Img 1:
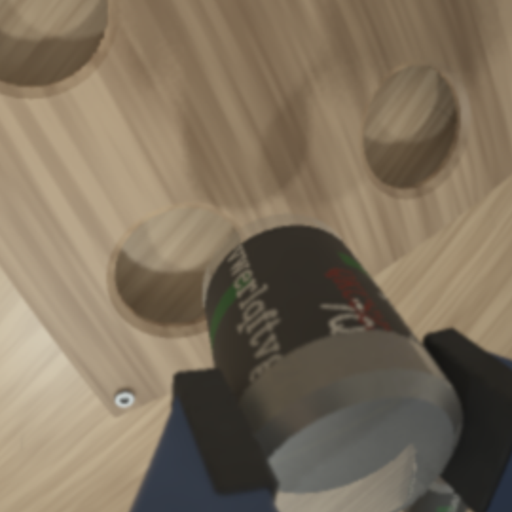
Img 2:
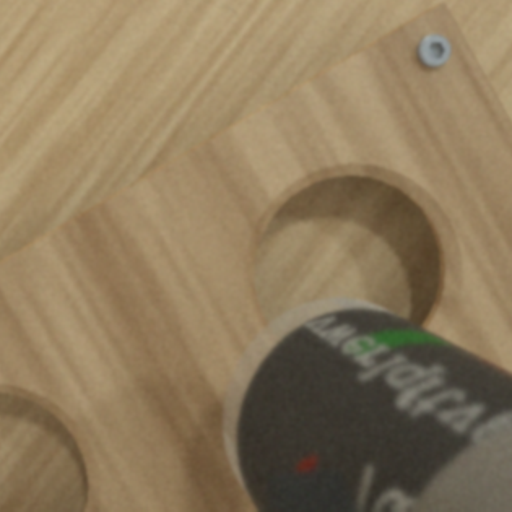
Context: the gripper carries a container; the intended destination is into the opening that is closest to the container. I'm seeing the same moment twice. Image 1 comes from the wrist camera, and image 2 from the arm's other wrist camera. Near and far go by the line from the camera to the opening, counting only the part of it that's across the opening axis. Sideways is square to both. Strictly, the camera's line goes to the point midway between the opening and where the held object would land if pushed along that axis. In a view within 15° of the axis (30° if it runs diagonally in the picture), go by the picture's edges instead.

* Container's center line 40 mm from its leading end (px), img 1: [341, 435]
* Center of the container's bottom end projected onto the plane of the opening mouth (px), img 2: [281, 344]
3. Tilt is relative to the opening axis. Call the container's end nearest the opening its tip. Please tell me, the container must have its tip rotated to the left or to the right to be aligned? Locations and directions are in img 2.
To the right.
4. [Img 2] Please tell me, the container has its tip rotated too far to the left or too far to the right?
Too far to the left.
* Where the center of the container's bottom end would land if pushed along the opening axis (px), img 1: [237, 228]
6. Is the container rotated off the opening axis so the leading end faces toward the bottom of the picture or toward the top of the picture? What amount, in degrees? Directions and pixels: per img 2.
0.0°
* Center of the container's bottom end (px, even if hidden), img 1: [276, 280]
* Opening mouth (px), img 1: [183, 274]
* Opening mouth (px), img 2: [354, 274]
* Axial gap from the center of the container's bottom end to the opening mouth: 23.9 mm
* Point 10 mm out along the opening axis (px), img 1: [193, 297]
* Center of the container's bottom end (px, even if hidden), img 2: [325, 405]
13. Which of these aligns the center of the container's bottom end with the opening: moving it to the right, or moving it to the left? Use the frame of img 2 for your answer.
Right
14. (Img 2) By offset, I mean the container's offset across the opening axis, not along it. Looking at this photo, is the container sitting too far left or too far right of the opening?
It's sitting too far left.
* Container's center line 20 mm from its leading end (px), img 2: [415, 485]
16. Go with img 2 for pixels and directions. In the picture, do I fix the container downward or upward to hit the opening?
Fix it upward in the picture.
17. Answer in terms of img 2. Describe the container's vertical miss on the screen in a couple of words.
Too far down
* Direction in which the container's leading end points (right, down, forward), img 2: [-0.21, -0.01, 0.98]
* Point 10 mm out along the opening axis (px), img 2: [377, 290]
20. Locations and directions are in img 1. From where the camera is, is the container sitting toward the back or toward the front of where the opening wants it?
front
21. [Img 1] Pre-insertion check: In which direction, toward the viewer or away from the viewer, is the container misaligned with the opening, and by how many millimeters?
Toward the viewer, 2.9 mm
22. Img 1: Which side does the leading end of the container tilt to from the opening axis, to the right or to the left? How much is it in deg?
Right, 7.3°
